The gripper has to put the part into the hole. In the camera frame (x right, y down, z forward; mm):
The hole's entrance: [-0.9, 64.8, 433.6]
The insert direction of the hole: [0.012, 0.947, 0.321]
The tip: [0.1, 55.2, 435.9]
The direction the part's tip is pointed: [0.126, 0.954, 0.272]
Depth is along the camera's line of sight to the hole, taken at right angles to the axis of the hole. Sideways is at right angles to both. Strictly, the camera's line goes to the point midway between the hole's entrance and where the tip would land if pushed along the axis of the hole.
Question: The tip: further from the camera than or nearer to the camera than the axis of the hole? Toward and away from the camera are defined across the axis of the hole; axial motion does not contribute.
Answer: Further

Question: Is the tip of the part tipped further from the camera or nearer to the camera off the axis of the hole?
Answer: Nearer

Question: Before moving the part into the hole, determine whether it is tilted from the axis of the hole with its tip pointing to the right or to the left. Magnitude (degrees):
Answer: 6° right

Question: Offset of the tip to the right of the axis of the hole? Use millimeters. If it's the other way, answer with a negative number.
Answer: +1.1
